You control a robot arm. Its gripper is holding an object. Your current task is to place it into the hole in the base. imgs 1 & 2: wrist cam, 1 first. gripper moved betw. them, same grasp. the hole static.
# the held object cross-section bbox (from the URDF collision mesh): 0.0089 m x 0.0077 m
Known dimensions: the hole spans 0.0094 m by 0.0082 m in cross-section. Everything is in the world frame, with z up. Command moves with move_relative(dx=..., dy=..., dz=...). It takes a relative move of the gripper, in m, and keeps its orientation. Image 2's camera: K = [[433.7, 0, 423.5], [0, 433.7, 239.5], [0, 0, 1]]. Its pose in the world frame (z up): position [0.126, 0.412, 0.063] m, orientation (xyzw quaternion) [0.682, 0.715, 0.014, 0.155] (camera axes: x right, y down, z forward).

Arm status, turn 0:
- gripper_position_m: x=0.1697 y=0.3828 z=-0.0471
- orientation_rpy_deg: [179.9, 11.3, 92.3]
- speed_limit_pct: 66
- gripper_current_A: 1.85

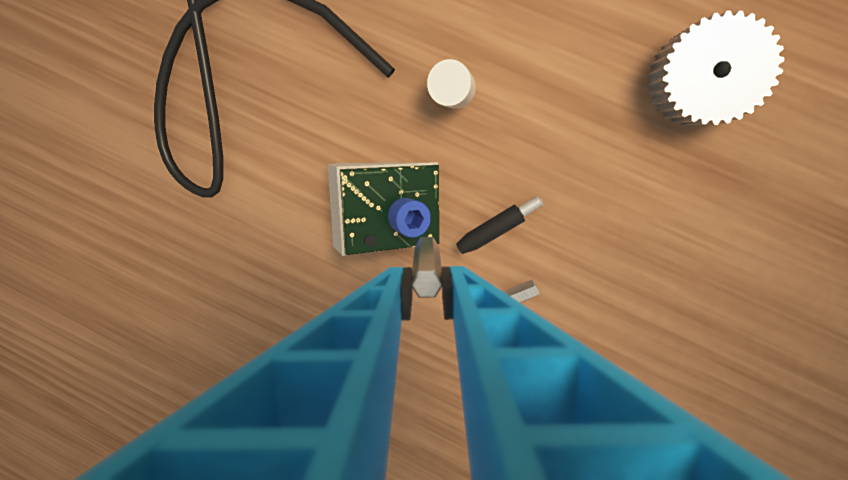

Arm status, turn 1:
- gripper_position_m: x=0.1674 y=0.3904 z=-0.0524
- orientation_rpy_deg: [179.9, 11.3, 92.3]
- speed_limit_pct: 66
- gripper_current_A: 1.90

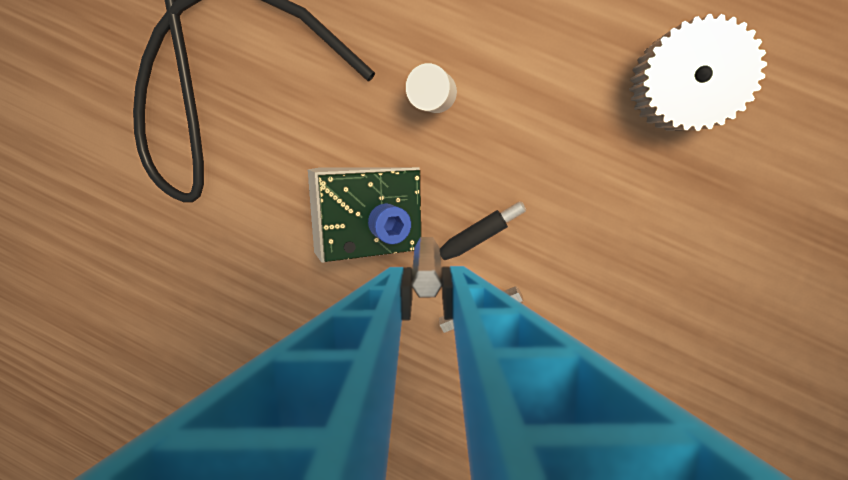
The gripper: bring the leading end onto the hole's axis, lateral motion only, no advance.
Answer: move_relative(dx=-0.0019, dy=-0.0010, dz=0.0006)
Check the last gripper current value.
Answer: 1.90 A
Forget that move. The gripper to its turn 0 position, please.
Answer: move_relative(dx=0.0023, dy=-0.0076, dz=0.0053)
